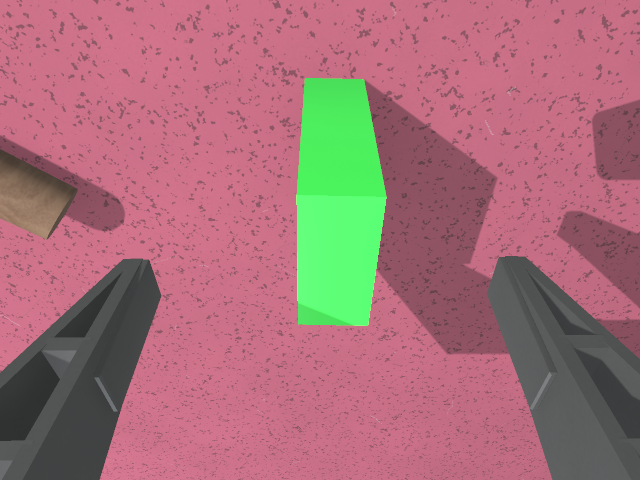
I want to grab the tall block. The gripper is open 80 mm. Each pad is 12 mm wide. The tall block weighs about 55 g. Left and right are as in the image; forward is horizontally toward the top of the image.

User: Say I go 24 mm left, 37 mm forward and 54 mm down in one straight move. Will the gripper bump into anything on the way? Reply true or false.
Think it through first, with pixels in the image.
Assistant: Path of the gripper's tip: (323, 276) to (235, 42)
Height above the table: 75 mm to 22 mm
Nothing is in the way.
Answer: false
